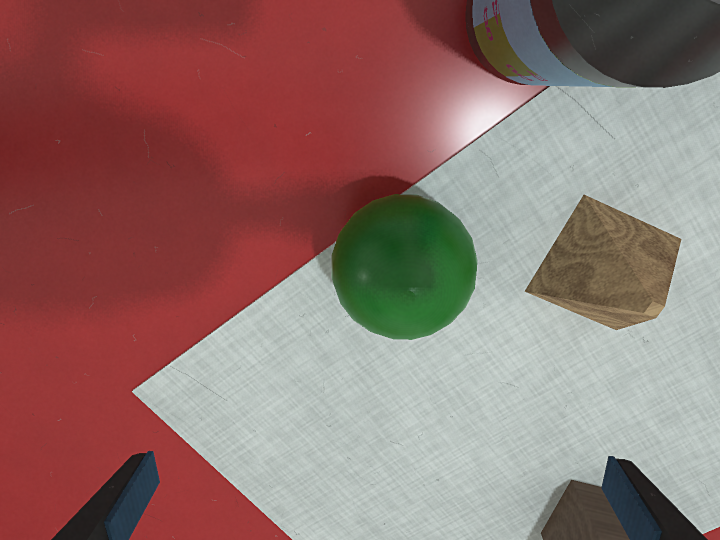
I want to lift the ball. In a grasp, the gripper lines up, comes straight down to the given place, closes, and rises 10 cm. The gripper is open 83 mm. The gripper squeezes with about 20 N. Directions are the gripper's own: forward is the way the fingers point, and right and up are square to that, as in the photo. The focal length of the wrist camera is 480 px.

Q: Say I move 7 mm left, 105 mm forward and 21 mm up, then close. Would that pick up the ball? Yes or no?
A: No

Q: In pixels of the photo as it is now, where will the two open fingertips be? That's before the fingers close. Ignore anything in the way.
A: (248, 215) and (470, 213)

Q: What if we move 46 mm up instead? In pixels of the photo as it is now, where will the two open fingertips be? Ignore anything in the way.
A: (107, 232) and (657, 229)

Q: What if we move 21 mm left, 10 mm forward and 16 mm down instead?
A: (95, 485) and (472, 490)

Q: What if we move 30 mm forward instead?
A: (209, 375) and (548, 377)
